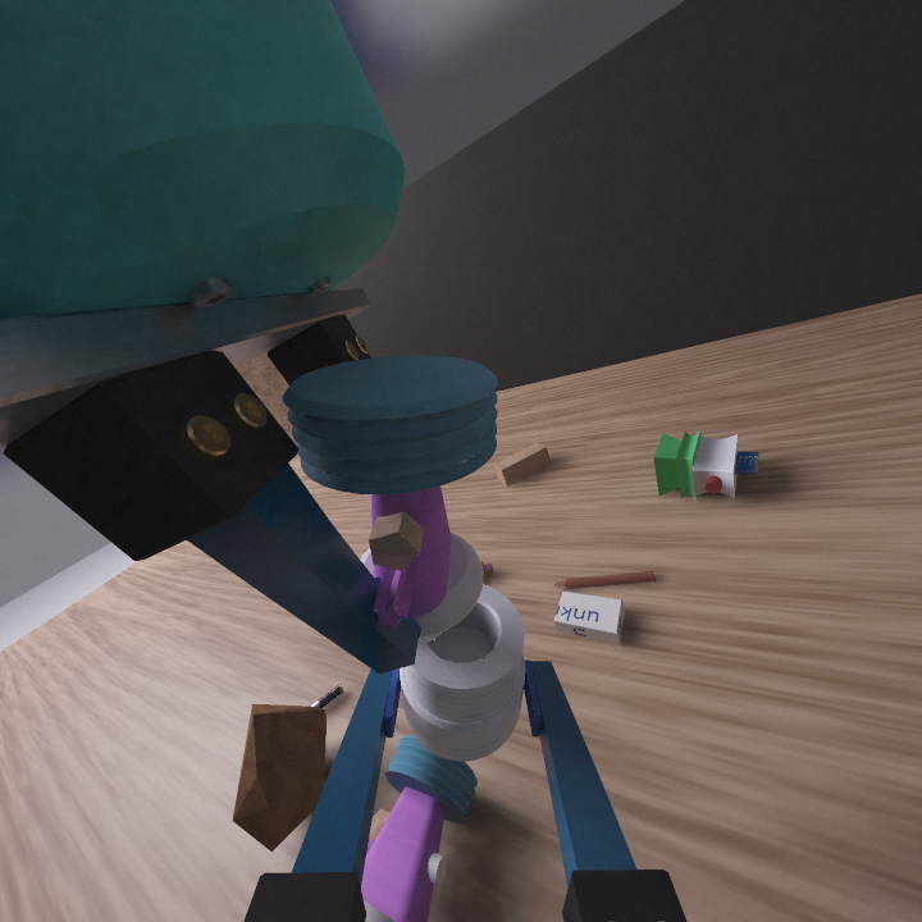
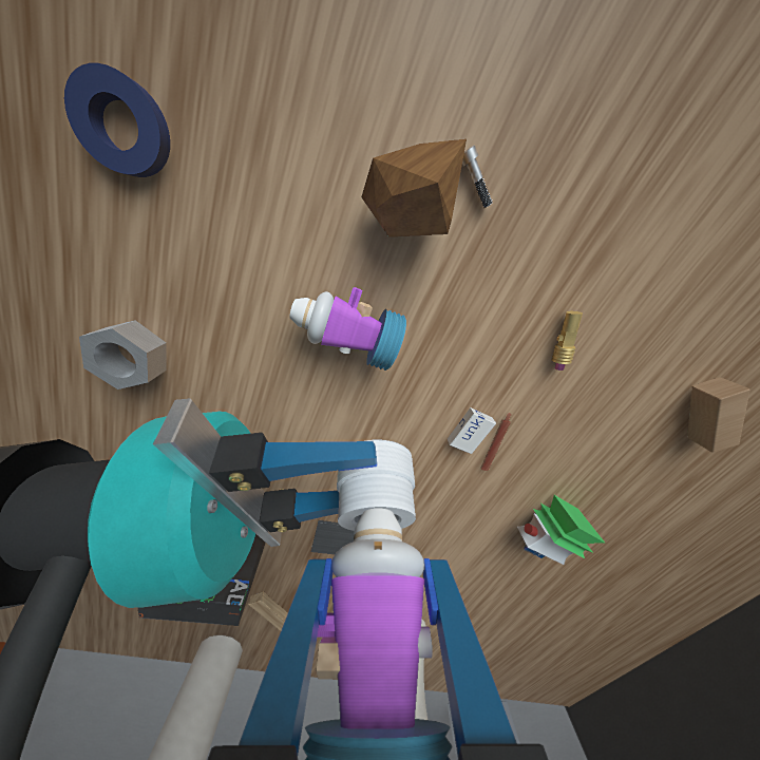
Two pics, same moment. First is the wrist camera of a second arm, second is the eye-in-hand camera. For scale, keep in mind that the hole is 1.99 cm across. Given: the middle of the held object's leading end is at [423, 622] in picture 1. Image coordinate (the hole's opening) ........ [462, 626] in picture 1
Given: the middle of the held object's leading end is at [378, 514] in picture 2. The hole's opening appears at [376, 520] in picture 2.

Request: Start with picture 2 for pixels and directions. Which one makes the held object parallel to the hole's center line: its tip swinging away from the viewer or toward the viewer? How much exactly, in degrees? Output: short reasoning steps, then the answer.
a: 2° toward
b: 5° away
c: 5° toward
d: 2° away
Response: If it were straight, the held object would be seen about 72° from end-on
It's seen about 70° from end-on
Its rear end leans 72 - 70 = 2° toward the viewer, so its tip points away from the viewer
So: a
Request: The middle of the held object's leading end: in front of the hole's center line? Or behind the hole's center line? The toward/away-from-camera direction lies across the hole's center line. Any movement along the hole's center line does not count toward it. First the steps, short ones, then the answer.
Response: Picture 2: tip at [378, 514], hole at [376, 520]
Picture 1: tip at [423, 622], hole at [462, 626]
Let g be the gap along the axis, d the offset away from picture 2's camera, and s the offset to the right in picture 2
s ≈ 0.5 mm
In picture 2 it looks -2.4 mm out along the axis: 0.96 g + 0.29 d = -2.4
In picture 1 it looks -10.8 mm across the axis (right is positive): 1.0 d + 0.01 s = -10.8
Solving: g = 0.8 mm, d = -10.8 mm
So: in front
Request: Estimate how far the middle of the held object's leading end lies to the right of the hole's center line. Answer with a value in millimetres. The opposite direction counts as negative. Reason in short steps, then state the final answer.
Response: Tip at [378, 514], hole at [376, 520]
Gap along the axis ≈ 0.8 mm
Pushed straight in, it lands at [378, 512]
Its miss has a component of 1.3 px to the right
Scale that way ≈ 2.39 px/mm
Offset = 1.3 / 2.39 = 0.5 mm
So: 0.5
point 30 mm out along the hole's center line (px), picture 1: [463, 539]
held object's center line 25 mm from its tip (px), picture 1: [415, 553]
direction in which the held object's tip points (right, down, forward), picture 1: [0.03, 0.88, 0.47]
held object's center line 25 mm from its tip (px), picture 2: [377, 590]
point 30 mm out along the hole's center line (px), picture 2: [379, 609]
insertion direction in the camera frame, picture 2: [-0.03, -0.73, 0.69]
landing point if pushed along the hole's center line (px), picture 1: [423, 624]
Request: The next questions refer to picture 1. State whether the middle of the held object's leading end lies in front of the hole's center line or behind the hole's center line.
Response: behind
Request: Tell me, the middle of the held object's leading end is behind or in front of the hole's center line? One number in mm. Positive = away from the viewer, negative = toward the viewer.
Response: 1.5
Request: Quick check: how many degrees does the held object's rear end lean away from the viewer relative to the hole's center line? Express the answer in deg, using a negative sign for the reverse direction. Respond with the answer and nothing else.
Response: -2
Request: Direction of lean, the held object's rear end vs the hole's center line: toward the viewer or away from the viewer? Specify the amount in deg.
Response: 2° toward
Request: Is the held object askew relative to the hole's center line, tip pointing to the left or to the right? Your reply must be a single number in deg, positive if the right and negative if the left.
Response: 2
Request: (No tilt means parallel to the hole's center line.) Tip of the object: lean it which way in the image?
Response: Left
